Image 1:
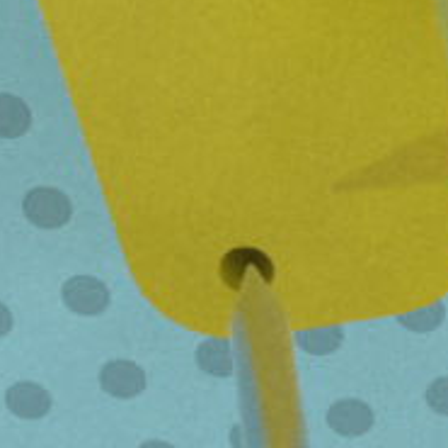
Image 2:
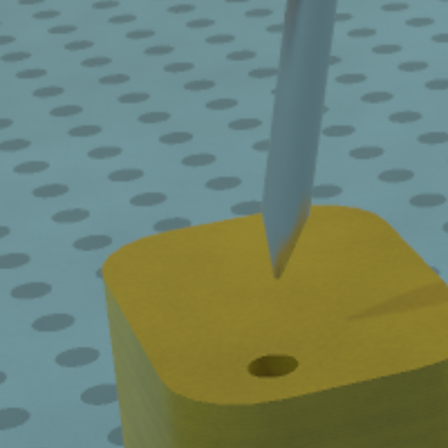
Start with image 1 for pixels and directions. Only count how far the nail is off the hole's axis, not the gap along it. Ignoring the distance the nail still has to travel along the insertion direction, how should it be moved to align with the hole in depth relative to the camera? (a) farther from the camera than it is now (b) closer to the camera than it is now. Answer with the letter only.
a
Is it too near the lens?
Yes
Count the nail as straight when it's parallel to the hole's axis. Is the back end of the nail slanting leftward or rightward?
It slants rightward.
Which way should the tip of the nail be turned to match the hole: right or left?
Right
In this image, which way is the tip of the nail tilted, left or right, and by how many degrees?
Left, 11 degrees
